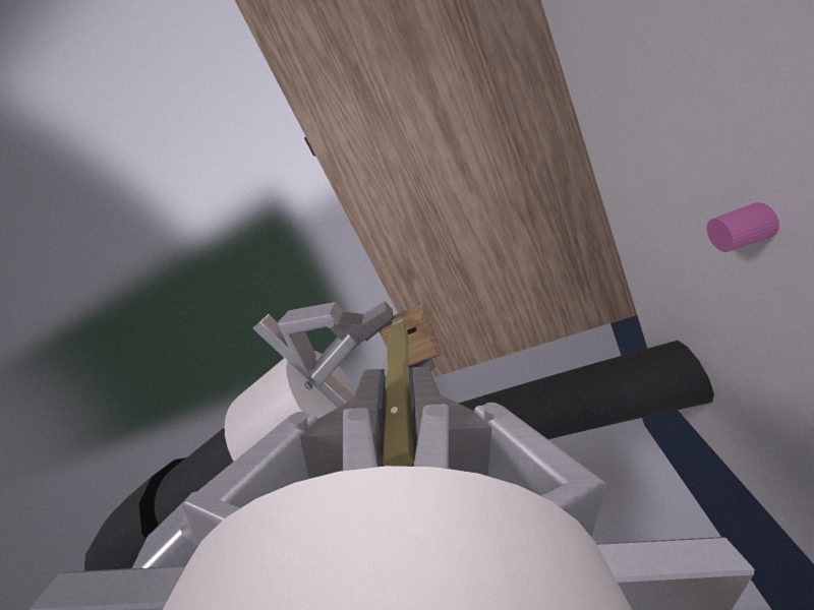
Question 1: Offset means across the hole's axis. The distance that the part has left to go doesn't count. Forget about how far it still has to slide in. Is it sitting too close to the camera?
Yes
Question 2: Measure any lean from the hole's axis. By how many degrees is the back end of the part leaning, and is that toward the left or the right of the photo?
3°, toward the right.
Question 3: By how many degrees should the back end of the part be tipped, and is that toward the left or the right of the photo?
3°, toward the left.
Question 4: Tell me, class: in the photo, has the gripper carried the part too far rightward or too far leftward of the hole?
It has carried it too far leftward.
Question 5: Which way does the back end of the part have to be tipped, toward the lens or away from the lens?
Toward the lens
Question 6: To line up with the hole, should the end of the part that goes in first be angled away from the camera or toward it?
away
